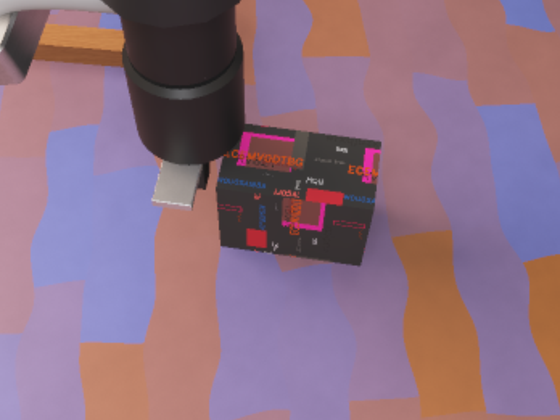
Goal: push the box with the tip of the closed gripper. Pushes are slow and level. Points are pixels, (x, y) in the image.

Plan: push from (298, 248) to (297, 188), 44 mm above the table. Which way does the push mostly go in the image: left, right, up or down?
up

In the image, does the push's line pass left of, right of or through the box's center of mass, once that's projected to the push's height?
Through it

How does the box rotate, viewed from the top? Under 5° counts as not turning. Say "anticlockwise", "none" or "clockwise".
none
